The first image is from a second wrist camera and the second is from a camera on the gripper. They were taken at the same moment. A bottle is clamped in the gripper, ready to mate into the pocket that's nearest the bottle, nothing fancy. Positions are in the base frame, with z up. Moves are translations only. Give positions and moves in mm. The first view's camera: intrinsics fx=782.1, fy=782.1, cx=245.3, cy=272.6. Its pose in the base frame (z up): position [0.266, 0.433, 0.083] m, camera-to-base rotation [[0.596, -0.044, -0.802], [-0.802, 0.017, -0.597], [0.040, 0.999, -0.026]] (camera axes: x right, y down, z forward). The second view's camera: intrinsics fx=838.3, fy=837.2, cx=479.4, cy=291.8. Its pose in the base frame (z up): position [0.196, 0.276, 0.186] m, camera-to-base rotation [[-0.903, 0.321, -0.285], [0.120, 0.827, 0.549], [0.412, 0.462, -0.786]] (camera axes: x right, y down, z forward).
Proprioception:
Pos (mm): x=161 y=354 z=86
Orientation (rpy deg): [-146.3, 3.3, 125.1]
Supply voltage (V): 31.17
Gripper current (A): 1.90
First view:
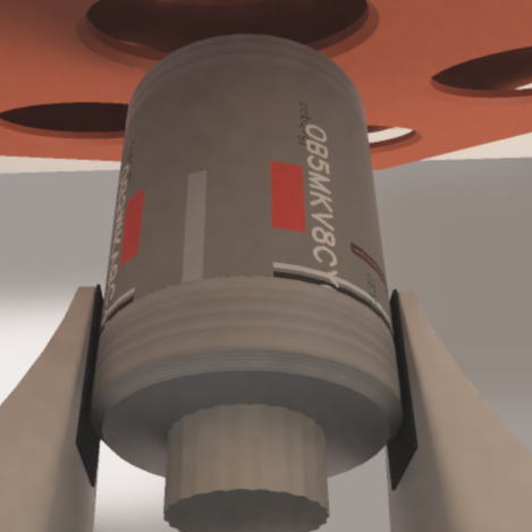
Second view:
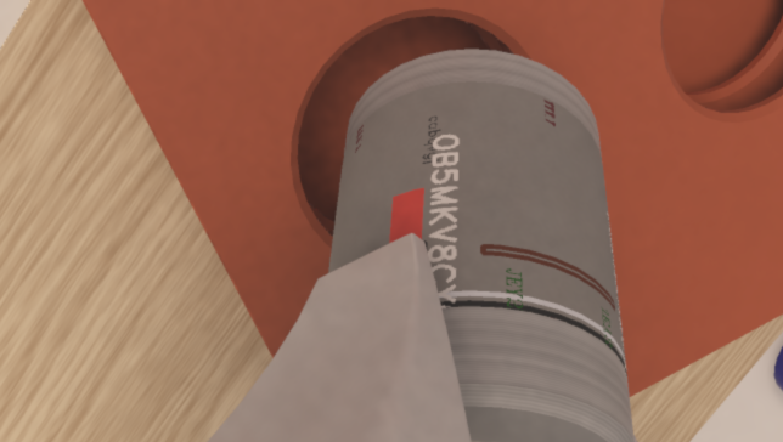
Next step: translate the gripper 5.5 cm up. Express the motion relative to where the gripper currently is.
x=0 y=0 z=55
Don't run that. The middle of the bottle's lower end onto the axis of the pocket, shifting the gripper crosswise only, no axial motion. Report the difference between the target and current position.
x=4 y=6 z=0
